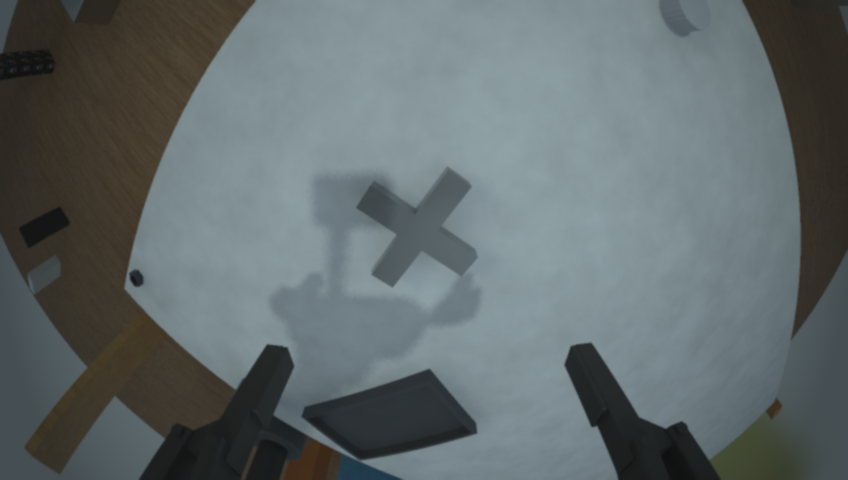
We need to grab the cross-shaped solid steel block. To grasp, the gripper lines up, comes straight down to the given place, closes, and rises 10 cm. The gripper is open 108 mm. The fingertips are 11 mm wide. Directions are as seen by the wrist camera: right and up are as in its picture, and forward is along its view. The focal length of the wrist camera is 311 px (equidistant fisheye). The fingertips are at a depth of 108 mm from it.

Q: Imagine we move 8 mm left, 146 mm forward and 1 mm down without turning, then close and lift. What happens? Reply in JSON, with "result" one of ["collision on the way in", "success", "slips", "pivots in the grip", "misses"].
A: {"result": "misses"}
